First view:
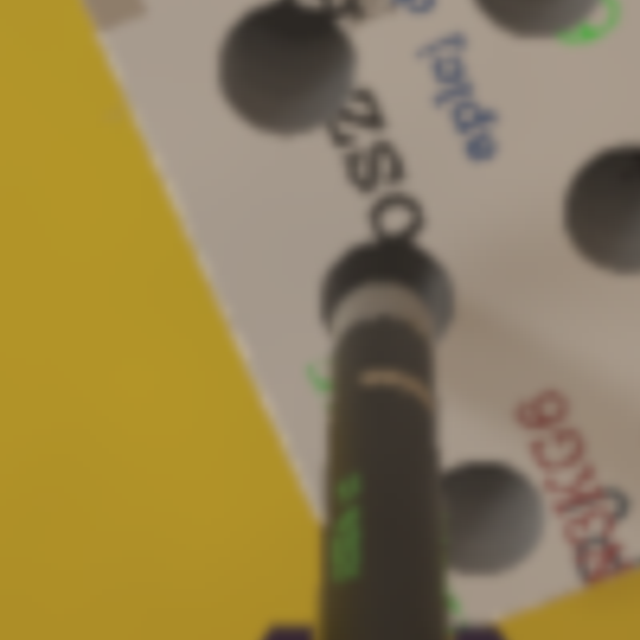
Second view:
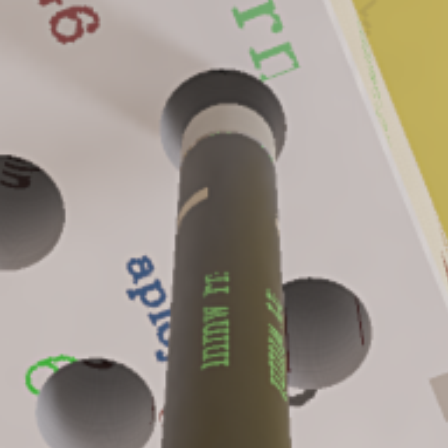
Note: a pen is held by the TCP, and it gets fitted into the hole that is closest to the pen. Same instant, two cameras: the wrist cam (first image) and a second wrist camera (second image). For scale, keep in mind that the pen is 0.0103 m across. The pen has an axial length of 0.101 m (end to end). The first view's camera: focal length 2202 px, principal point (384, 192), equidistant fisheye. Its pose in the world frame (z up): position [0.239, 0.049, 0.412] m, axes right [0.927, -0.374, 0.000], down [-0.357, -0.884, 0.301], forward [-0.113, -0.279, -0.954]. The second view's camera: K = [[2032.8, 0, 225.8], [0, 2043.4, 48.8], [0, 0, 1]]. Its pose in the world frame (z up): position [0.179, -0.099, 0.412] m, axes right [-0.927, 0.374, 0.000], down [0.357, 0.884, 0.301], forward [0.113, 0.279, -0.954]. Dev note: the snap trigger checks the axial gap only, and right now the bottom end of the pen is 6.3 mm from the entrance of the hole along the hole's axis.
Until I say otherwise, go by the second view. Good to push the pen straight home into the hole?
Yes. It's lined up and straight, so guide it straight in.

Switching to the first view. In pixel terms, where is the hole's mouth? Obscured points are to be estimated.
(387, 302)

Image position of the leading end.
(382, 327)

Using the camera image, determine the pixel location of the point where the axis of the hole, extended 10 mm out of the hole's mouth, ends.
(387, 336)

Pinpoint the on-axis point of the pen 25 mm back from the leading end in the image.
(382, 423)

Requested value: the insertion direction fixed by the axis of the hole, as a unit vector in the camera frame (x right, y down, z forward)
[0.00, -0.30, 0.95]

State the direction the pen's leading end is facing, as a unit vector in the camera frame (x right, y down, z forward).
[0.00, -0.30, 0.95]

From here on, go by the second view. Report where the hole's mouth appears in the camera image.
(223, 129)

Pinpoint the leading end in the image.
(228, 144)

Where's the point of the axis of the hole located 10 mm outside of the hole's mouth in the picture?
(223, 160)

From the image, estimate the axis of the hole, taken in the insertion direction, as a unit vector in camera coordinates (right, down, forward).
[0.00, -0.30, 0.95]

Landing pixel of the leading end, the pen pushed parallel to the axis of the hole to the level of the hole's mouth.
(228, 125)

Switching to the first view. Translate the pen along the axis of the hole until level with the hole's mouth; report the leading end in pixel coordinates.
(382, 306)

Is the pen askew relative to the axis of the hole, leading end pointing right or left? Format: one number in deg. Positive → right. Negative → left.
0
